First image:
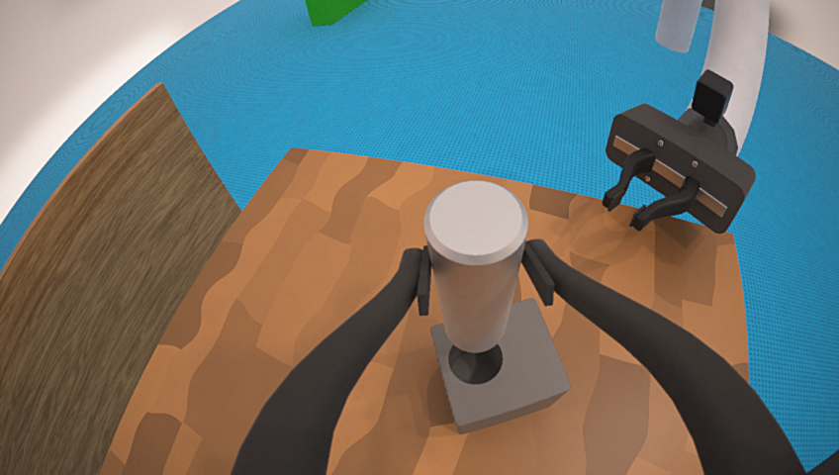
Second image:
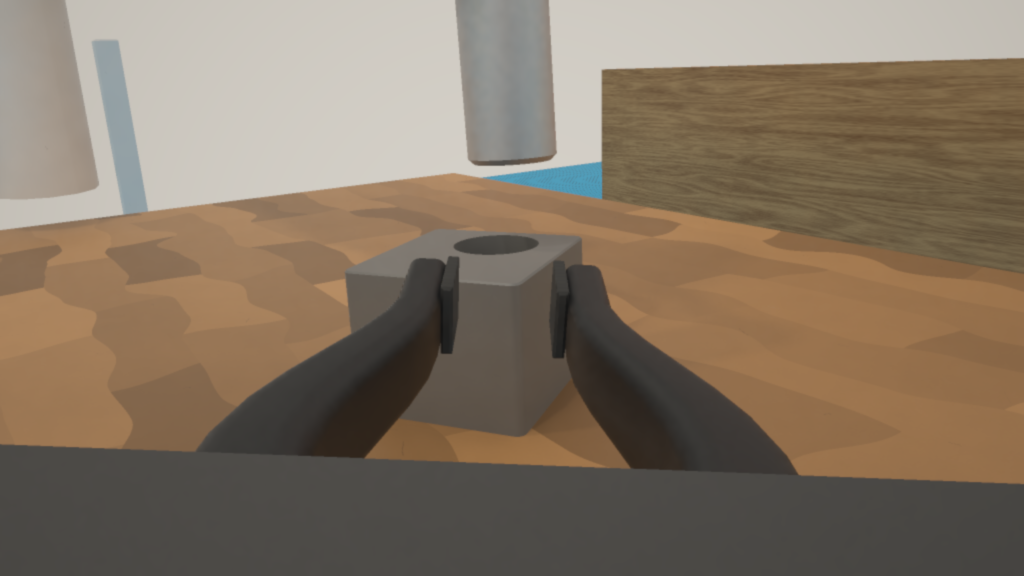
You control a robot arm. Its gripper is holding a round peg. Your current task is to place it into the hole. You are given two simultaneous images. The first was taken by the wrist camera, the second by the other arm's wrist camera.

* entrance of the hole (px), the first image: x=475, y=358
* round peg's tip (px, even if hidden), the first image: x=475, y=324
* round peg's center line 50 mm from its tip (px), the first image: x=475, y=279
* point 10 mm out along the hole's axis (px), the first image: x=476, y=352
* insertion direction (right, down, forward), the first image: [0.11, 0.58, 0.80]
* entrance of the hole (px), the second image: x=496, y=244
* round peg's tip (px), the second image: x=512, y=161
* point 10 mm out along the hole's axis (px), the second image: x=494, y=217
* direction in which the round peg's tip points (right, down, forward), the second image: [0.07, 0.97, 0.25]
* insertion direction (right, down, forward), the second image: [0.04, 0.96, 0.28]
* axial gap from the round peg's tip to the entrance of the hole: 30.2 mm
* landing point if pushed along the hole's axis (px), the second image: x=515, y=246
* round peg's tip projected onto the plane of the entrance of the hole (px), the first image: x=474, y=344
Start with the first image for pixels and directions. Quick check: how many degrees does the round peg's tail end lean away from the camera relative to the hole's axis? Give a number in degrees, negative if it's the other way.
-2.8
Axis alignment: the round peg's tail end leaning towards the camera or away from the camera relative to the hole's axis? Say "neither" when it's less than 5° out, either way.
neither
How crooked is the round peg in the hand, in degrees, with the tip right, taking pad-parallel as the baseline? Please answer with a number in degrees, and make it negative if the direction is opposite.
1.3
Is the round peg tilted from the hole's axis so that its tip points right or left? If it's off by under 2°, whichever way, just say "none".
none
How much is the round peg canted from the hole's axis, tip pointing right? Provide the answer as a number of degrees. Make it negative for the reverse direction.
0.4
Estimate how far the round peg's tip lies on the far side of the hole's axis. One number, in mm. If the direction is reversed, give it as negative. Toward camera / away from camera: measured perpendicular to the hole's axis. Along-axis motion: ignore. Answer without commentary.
8.4
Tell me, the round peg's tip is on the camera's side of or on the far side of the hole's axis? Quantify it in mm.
far side, 8.4 mm
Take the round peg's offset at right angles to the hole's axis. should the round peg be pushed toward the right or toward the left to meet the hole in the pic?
toward the right
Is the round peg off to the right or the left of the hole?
It's off to the left.
